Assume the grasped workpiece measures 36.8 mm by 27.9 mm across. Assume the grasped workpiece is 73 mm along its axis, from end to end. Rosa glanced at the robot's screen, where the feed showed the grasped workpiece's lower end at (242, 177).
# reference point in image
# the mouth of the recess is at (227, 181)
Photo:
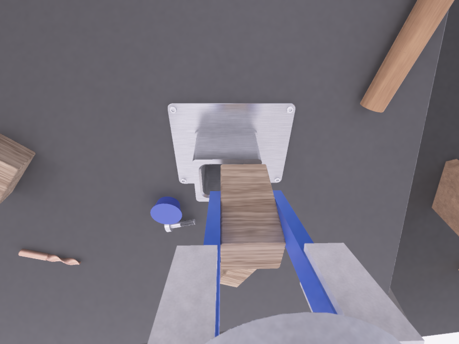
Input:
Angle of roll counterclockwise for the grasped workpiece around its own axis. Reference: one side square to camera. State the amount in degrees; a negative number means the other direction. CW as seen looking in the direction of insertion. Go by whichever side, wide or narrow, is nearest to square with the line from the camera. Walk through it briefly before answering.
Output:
Across its leading end, its midline runs from (220, 177) to (264, 177)
Square to the camera, that would run from (220, 179) to (264, 174)
So it's rolled about 8° clockwise
=> -8

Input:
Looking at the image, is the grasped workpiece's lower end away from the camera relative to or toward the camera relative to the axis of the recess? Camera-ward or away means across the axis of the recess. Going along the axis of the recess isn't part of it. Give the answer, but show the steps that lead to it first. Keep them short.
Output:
Leading end at (242, 177), recess at (227, 181)
Gap along the axis ≈ 4.5 mm
Pushed straight in, it lands at (242, 174)
Its miss has a component of 6.7 px toward the camera
Scale that way ≈ 0.89 px/mm
Offset = 6.7 / 0.89 = 7.5 mm
=> Toward

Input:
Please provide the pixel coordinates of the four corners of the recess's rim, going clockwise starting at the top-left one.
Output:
(200, 166), (253, 165), (250, 195), (203, 196)

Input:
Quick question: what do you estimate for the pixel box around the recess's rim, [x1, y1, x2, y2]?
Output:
[200, 165, 253, 196]

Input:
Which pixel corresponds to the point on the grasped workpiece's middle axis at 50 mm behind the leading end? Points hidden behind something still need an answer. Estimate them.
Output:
(248, 225)

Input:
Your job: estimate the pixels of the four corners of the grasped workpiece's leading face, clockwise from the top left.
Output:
(220, 164), (266, 163), (263, 189), (220, 190)

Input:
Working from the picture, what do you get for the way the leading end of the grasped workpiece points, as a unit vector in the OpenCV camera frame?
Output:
[-0.03, -0.62, 0.78]

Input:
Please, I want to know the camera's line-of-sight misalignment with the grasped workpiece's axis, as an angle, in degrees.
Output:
40°

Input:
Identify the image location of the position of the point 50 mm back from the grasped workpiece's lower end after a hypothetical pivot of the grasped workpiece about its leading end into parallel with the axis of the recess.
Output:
(248, 225)
